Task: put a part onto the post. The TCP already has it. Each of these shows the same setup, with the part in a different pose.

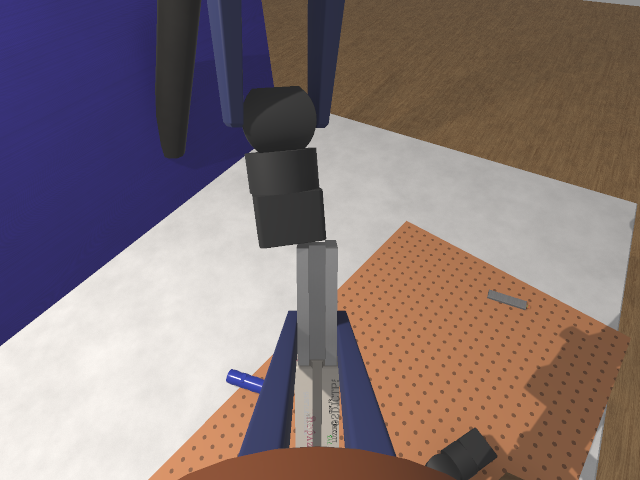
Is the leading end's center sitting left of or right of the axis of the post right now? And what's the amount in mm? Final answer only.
12.1 mm left

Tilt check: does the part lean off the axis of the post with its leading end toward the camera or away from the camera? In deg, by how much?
4° away

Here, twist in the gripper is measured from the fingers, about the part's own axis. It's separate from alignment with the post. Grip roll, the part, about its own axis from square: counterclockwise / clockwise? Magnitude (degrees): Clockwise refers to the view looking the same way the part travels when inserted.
17° clockwise

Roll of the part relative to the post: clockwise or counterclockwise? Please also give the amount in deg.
11° counterclockwise

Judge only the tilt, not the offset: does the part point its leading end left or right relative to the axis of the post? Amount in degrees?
5° right
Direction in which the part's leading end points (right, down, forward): [0.08, 0.95, 0.29]

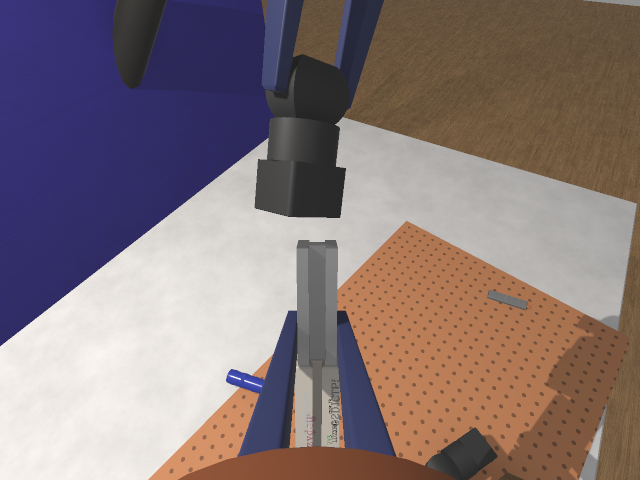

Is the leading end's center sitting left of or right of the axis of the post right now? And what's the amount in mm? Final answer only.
8.8 mm left

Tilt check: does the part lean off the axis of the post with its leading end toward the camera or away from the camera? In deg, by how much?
2° toward

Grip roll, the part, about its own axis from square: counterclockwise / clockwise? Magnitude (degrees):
0°

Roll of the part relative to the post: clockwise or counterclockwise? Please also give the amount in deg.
39° counterclockwise

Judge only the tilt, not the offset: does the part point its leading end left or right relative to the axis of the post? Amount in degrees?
6° left
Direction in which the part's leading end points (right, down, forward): [-0.10, 0.98, 0.17]

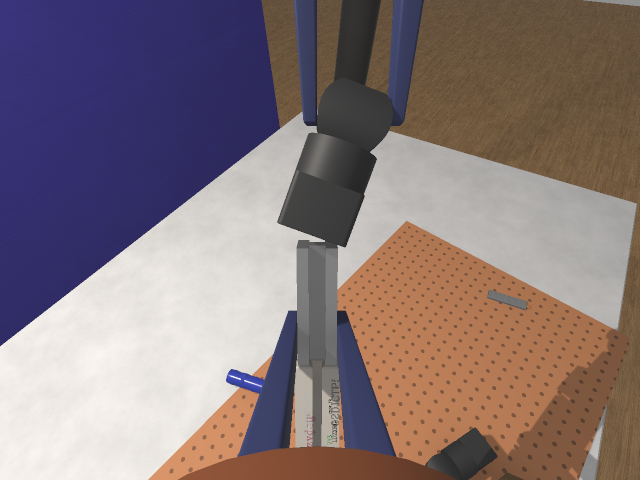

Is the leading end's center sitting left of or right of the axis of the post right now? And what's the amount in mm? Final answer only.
2.5 mm left

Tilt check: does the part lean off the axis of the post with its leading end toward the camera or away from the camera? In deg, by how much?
7° toward

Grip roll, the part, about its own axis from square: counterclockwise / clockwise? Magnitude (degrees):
1° counterclockwise

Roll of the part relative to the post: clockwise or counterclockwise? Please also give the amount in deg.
0°

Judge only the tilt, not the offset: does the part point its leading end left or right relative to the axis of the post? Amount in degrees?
20° left
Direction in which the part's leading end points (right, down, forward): [-0.34, 0.94, 0.08]

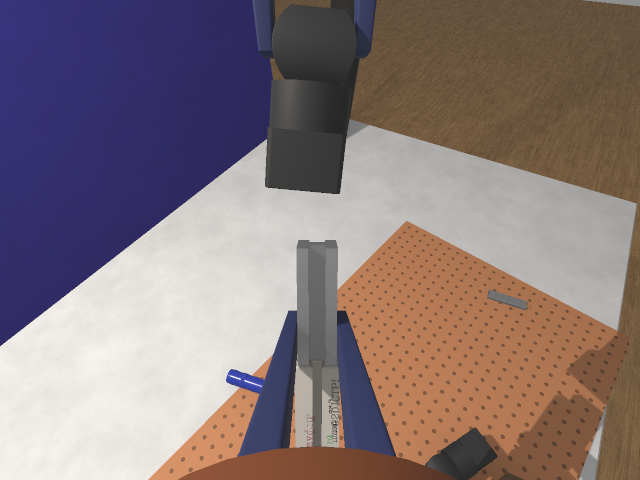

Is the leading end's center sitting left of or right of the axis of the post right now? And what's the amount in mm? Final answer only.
5.6 mm left

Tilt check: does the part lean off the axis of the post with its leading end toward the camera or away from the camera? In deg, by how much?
6° away

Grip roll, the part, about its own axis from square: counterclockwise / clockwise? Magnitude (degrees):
0°

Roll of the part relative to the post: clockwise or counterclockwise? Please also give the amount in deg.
0°

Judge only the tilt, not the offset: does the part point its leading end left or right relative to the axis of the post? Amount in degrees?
5° left
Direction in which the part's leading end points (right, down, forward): [-0.09, 0.95, 0.31]

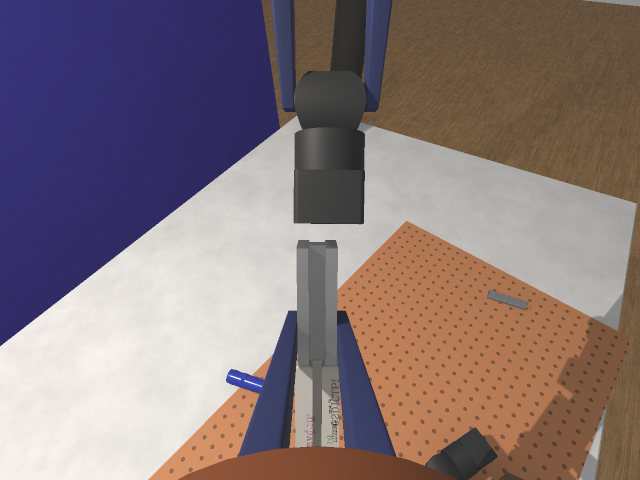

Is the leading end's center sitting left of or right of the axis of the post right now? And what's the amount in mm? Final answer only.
5.0 mm right

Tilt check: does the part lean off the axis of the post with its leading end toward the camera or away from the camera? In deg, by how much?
7° toward

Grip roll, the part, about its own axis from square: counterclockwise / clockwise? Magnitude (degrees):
2° clockwise

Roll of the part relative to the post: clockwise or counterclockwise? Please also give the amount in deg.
2° clockwise

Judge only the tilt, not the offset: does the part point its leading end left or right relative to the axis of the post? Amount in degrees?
0°
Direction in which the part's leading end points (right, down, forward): [-0.01, 1.00, 0.09]

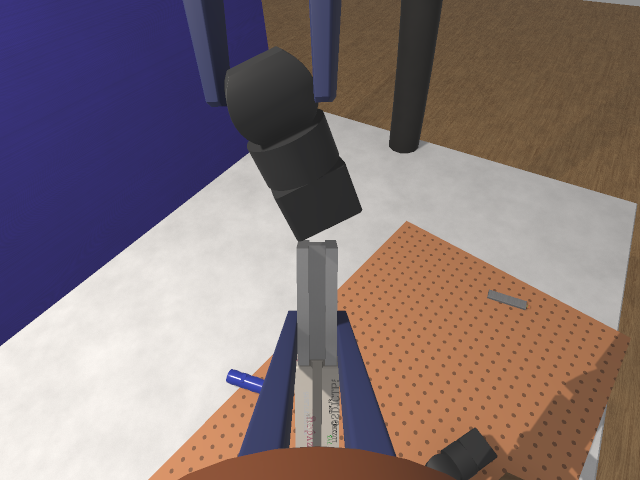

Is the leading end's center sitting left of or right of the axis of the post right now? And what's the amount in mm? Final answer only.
1.9 mm right

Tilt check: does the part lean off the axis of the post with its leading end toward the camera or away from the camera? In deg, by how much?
27° away

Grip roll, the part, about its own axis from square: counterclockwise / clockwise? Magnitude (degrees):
28° counterclockwise

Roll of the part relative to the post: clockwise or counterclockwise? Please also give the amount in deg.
10° counterclockwise

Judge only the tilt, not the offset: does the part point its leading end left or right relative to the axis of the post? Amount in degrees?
21° right
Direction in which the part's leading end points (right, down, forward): [0.36, 0.72, 0.59]

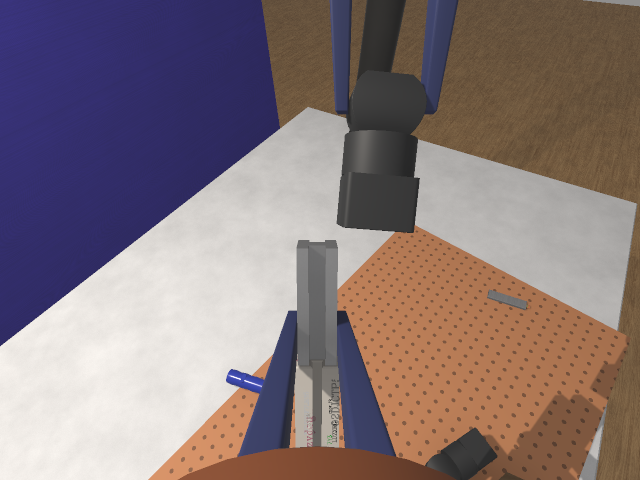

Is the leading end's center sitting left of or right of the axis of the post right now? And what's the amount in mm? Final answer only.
23.6 mm right

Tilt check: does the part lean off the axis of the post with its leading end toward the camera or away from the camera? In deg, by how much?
7° toward

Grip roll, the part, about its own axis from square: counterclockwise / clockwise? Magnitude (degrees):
5° counterclockwise

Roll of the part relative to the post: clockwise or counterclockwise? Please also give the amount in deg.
2° counterclockwise

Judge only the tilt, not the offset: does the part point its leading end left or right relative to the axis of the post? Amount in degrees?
4° left
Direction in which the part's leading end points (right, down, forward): [-0.08, 0.99, 0.10]

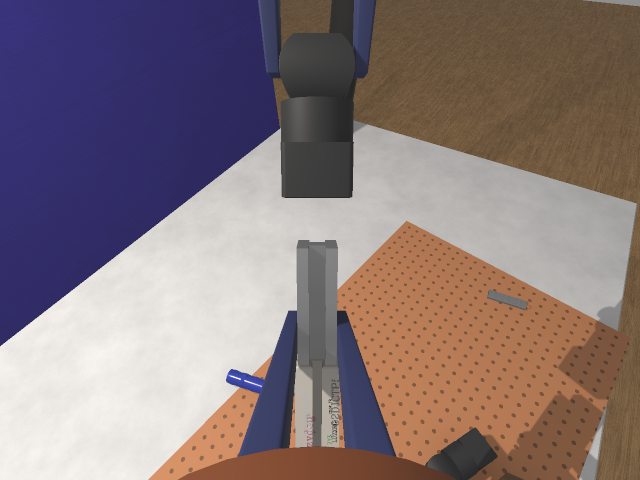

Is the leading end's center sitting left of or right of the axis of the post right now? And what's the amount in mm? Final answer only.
0.0 mm

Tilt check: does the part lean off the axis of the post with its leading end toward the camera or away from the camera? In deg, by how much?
0°

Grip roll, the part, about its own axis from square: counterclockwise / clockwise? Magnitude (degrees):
0°

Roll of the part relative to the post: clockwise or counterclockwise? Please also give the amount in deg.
0°

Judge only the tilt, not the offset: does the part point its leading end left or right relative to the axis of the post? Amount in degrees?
0°
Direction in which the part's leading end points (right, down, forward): [0.00, 0.98, 0.21]
